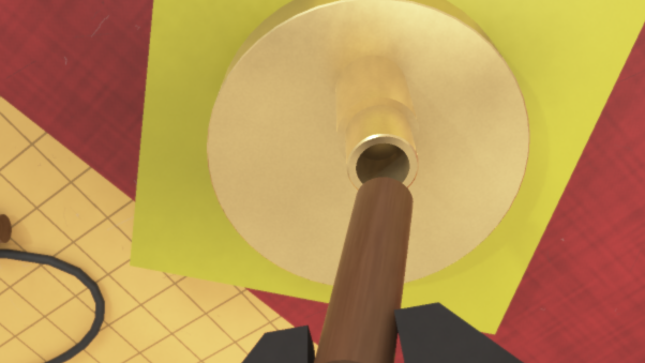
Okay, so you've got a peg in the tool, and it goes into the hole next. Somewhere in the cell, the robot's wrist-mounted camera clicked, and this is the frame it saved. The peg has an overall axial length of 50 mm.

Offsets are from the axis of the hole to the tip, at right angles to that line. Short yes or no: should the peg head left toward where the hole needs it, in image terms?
No
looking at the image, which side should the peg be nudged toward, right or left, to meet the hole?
right
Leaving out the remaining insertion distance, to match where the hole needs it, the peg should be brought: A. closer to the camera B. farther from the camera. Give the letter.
B
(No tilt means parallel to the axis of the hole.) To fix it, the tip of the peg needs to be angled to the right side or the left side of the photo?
It needs to be angled to the left side.
